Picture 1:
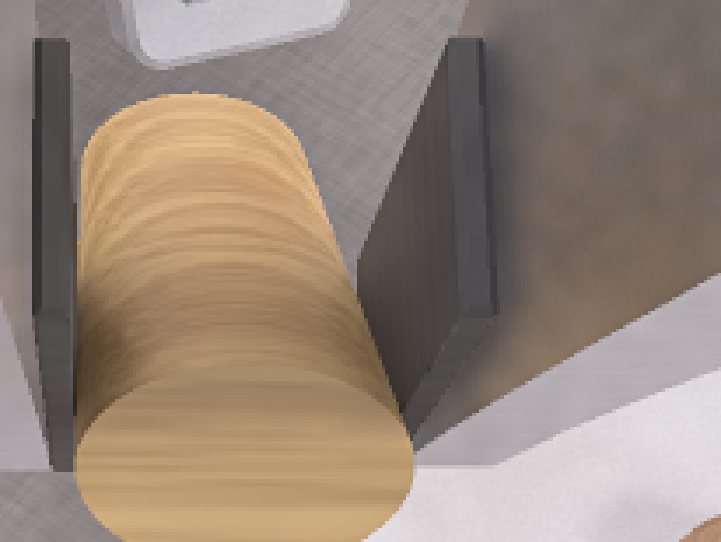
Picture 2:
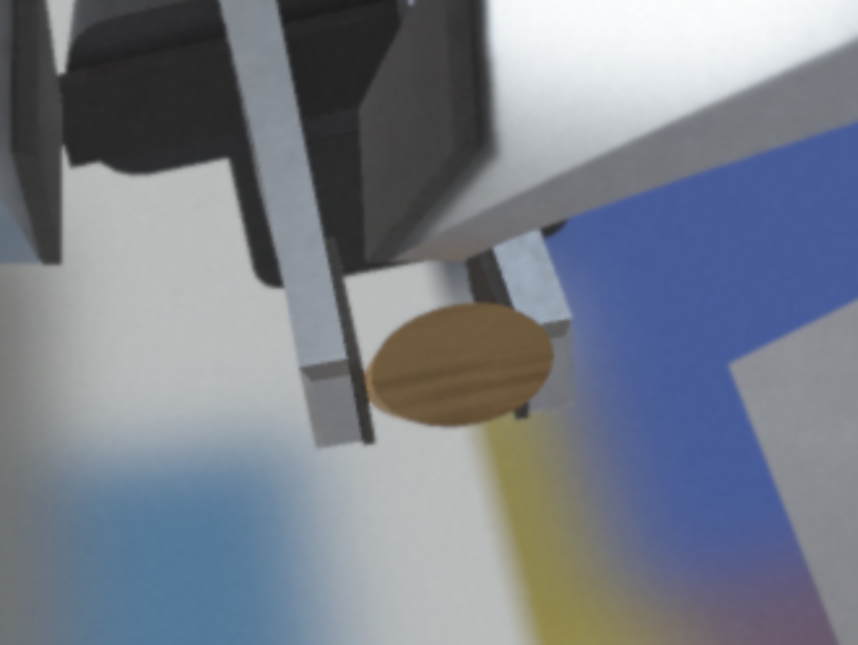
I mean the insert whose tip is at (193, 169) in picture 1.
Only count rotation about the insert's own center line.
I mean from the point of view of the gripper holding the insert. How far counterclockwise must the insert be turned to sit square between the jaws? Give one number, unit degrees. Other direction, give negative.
1
